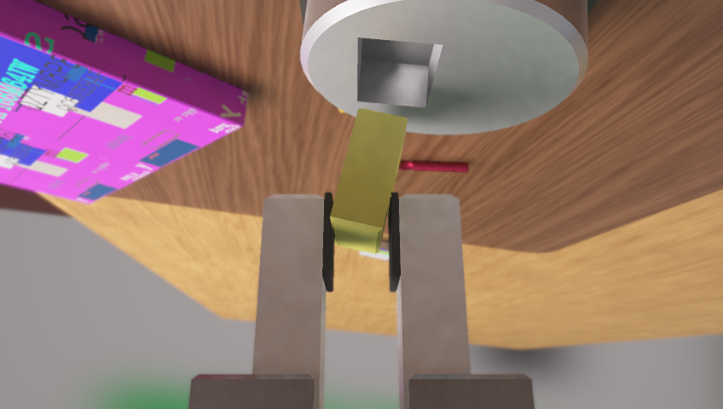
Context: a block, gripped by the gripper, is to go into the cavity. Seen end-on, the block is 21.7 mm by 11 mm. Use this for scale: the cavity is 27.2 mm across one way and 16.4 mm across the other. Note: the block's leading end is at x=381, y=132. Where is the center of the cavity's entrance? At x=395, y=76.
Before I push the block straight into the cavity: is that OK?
Not yet. Swing the block's tail end 8° to the right, pivoting on its leading end. Move the block 2.0 mm to the right and 13.8 mm toward the viewer. Then guide it straight in.
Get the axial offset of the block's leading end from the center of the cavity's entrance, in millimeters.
7.2
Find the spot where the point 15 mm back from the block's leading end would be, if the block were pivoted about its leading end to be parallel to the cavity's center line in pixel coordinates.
x=376, y=192
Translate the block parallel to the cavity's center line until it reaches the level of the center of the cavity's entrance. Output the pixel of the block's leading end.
x=384, y=104
